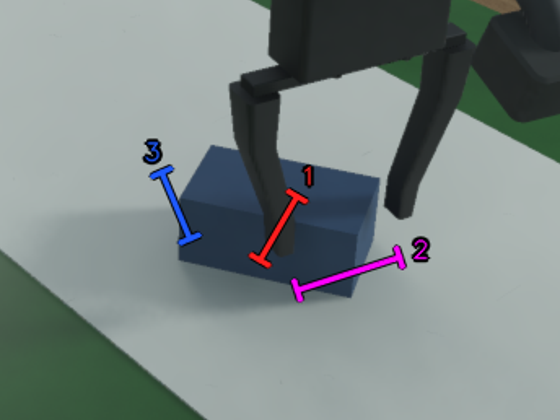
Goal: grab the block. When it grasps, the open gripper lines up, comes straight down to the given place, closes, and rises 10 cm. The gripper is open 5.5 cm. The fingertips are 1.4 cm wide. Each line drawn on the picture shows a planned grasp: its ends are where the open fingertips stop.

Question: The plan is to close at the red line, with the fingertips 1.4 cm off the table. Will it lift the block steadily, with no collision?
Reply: Yes.
